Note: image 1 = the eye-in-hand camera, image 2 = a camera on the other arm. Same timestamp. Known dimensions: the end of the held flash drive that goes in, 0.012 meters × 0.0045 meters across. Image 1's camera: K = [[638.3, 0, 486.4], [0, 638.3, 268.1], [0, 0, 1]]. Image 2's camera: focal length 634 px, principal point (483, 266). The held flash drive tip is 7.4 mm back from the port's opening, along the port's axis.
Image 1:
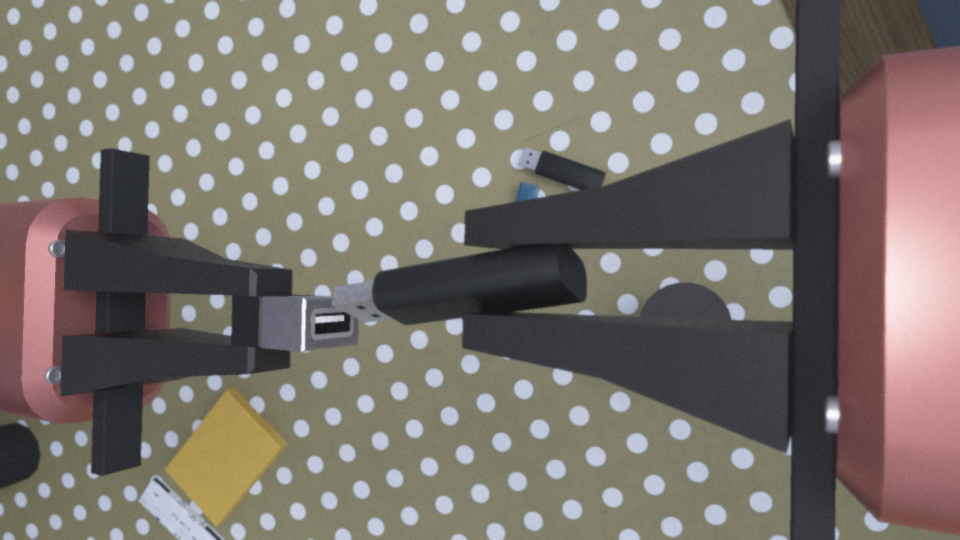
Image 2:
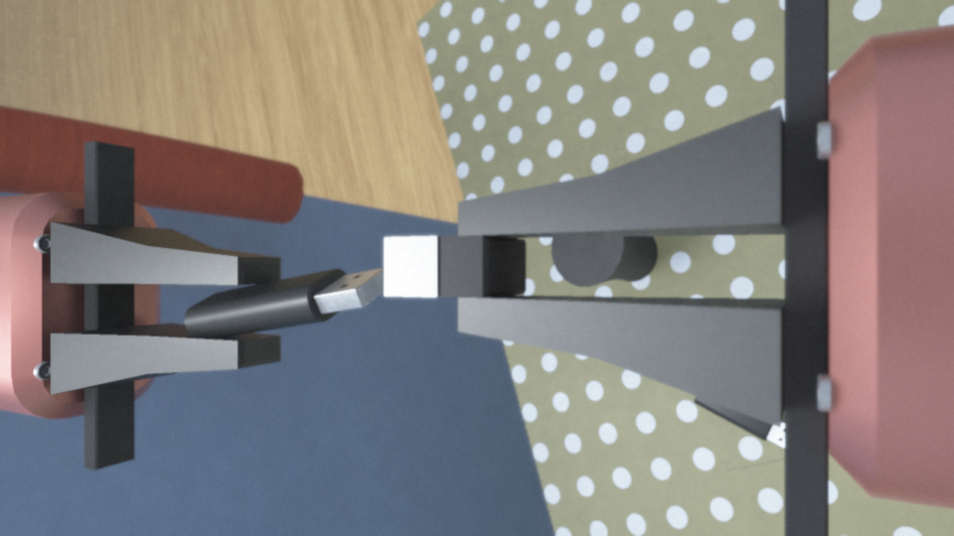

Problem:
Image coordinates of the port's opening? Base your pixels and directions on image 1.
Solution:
(333, 322)
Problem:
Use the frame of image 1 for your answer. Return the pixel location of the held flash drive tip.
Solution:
(350, 305)
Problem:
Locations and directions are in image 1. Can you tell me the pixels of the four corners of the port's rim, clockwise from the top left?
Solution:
(315, 313), (350, 311), (350, 331), (314, 334)
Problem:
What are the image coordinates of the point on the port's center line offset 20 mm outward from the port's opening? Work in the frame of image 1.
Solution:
(402, 327)
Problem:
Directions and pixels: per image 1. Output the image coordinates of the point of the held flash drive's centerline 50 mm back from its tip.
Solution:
(553, 274)
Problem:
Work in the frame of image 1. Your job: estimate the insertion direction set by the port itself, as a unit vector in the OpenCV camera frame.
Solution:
[-0.88, -0.01, 0.47]
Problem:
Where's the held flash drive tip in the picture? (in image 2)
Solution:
(374, 286)
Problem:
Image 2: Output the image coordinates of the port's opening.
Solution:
(409, 266)
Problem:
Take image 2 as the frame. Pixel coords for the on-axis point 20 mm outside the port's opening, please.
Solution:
(338, 266)
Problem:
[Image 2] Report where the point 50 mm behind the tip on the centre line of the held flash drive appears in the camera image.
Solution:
(220, 313)
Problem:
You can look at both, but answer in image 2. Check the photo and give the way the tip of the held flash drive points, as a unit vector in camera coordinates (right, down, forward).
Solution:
[0.87, -0.15, -0.46]
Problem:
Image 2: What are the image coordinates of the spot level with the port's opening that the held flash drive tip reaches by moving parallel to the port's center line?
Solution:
(402, 287)
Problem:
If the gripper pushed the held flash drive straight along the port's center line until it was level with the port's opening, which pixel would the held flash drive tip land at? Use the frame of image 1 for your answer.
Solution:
(325, 304)
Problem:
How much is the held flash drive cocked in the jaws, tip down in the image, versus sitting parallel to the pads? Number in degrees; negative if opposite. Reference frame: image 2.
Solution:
-9
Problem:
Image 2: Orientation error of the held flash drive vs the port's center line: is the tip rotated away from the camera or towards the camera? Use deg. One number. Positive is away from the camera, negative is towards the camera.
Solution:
0
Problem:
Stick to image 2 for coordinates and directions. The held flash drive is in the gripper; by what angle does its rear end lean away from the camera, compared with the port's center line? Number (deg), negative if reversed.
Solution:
0
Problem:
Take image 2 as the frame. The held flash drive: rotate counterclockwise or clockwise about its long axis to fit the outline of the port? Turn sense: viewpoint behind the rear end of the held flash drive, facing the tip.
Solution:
Counterclockwise
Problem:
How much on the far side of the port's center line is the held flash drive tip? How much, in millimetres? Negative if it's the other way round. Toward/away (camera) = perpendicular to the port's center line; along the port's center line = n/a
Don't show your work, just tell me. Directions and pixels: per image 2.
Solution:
-2.8
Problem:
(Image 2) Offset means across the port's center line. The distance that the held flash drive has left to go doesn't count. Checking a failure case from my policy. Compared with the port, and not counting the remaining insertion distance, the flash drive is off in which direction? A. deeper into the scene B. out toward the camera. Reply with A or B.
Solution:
B
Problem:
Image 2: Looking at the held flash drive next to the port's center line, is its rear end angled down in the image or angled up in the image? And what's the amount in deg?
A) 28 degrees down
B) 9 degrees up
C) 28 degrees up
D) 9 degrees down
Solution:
D
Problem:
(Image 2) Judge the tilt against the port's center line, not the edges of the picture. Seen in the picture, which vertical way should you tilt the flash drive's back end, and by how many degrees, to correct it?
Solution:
Up, 9°
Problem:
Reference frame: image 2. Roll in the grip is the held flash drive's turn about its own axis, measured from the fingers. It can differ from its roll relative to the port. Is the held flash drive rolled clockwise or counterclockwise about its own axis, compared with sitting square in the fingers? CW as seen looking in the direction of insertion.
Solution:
Clockwise
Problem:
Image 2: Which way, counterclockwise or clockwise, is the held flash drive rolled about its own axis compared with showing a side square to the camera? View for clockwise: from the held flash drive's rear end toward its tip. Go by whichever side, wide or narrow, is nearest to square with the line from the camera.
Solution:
Clockwise
